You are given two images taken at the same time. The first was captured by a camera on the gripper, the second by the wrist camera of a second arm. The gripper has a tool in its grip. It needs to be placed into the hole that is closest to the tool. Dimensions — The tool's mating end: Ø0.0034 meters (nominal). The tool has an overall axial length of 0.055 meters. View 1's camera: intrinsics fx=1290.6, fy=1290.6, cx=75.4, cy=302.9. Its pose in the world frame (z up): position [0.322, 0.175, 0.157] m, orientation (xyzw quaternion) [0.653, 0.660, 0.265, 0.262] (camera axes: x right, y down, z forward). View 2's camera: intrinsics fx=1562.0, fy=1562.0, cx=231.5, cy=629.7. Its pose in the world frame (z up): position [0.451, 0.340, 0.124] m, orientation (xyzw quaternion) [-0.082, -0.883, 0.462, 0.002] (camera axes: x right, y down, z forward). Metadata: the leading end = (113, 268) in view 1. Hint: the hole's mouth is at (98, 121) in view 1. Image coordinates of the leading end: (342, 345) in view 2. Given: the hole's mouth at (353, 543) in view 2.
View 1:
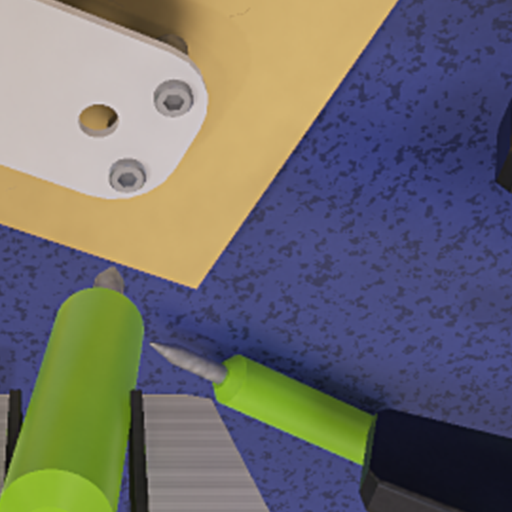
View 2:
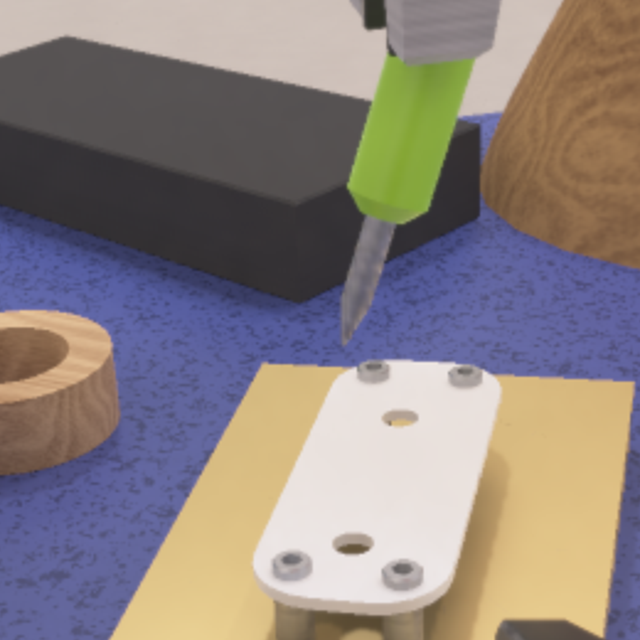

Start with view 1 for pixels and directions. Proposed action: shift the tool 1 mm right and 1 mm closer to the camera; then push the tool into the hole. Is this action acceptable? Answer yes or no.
No. That move goes the wrong way. Tilt the tool's tail end 6 deg right and 21 deg farther from the camera, pivoting on its leading end. Move the tool 1 mm left and 1 mm closer to the camera. Then push it straight in.
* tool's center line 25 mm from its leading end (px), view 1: (91, 363)
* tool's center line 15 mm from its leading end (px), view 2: (382, 214)
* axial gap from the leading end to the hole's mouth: 27 mm
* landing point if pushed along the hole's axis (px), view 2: (349, 550)
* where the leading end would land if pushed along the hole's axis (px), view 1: (108, 125)
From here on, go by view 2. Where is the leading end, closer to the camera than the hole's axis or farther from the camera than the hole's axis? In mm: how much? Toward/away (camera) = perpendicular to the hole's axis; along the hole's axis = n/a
1 mm closer
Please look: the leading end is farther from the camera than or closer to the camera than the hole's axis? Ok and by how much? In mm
1 mm closer
